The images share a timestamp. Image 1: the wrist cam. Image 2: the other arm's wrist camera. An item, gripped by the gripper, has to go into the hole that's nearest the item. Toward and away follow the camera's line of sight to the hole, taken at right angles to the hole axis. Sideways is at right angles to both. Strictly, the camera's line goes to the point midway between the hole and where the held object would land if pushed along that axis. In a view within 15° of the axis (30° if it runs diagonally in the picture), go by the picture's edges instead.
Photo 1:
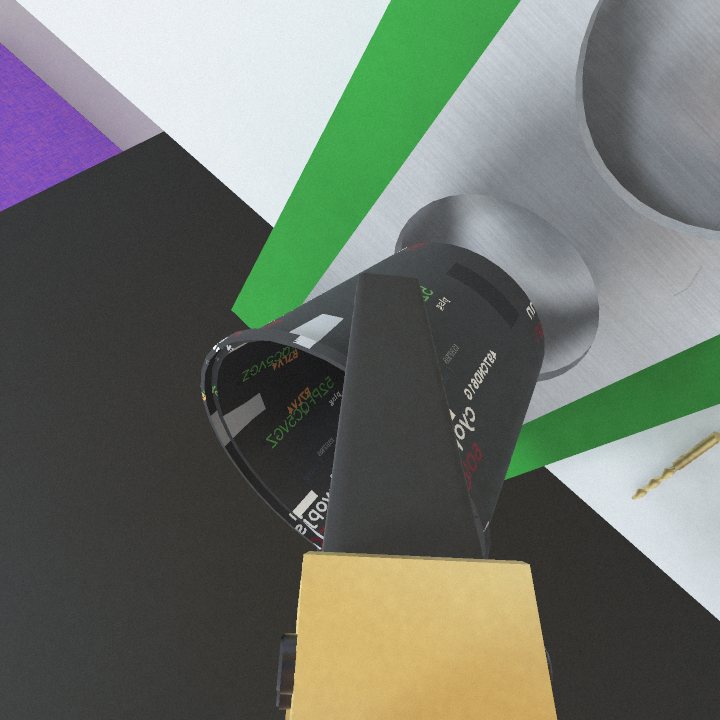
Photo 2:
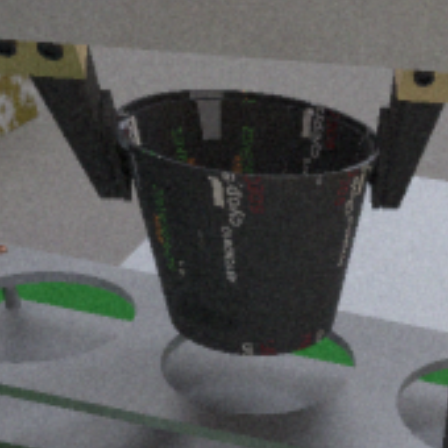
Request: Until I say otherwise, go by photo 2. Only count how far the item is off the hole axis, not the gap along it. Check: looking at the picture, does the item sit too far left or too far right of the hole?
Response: Too far left
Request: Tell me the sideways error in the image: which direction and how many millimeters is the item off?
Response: Left, 1.3 mm
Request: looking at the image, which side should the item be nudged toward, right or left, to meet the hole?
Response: right
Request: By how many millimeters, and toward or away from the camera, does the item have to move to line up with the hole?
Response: 2.1 mm toward the camera.
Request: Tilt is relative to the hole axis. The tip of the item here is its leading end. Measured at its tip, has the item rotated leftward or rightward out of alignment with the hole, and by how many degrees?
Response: Leftward, 2.1°
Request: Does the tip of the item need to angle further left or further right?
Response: Further right
